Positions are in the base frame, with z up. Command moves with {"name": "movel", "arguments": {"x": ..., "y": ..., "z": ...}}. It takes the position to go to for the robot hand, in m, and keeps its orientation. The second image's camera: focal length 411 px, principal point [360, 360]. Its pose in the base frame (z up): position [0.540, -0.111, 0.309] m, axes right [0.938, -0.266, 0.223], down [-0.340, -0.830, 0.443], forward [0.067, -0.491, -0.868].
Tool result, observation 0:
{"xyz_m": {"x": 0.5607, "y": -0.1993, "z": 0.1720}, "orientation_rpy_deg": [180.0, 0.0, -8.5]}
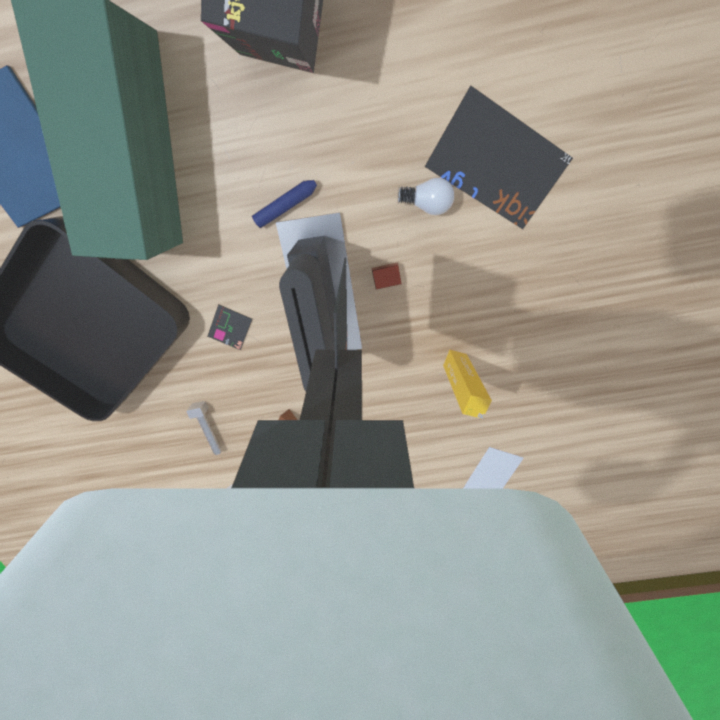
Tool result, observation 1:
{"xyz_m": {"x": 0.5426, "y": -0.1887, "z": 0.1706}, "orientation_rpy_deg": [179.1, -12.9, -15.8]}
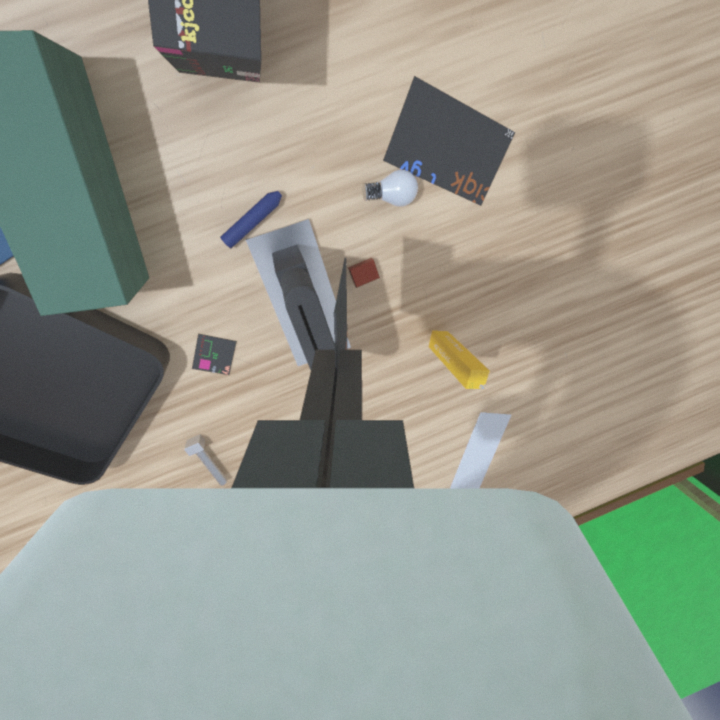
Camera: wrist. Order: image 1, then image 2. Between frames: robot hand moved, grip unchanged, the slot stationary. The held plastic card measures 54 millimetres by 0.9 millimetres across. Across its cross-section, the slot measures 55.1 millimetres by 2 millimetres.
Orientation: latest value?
[179.1, -12.9, -15.8]
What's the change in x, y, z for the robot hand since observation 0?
{"x": -0.0181, "y": 0.0106, "z": -0.0014}
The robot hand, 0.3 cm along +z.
{"name": "movel", "arguments": {"x": 0.5426, "y": -0.1887, "z": 0.1736}}
